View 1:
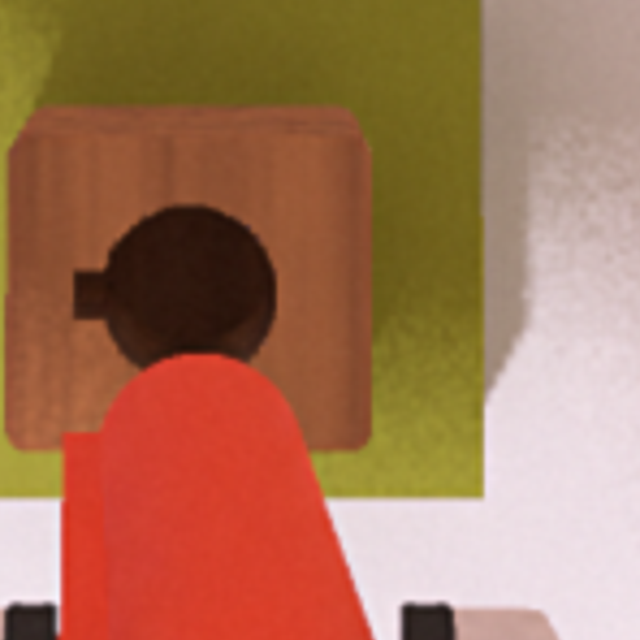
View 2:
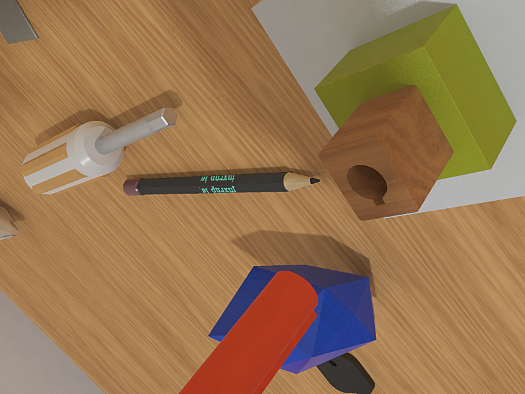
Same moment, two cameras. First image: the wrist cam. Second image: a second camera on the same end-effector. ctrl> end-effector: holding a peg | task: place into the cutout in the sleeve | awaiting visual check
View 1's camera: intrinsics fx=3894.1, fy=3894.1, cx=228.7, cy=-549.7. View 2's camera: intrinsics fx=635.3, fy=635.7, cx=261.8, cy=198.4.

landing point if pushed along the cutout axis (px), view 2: (375, 177)
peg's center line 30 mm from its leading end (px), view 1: (225, 594)
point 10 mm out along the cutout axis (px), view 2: (346, 211)
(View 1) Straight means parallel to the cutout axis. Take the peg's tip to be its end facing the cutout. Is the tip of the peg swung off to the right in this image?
No.
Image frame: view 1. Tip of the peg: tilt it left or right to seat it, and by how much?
Right by 2°
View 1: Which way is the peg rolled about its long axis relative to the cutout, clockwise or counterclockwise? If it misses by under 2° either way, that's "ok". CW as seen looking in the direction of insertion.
ok
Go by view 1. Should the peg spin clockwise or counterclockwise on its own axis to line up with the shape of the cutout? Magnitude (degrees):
0°
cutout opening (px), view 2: (366, 183)
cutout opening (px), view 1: (188, 294)
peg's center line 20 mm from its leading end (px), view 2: (232, 372)
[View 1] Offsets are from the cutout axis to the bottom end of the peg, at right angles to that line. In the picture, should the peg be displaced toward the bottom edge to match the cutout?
No
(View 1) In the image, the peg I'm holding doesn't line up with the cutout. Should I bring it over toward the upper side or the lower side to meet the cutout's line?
upper
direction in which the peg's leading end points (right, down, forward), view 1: [-0.04, 0.09, 1.00]
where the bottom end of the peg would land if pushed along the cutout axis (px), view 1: (204, 352)
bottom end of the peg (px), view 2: (295, 290)
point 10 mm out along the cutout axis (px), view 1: (186, 319)
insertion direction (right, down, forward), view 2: [0.53, -0.62, 0.59]
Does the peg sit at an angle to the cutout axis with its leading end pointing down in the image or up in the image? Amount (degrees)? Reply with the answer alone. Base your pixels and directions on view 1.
0°
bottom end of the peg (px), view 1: (199, 459)
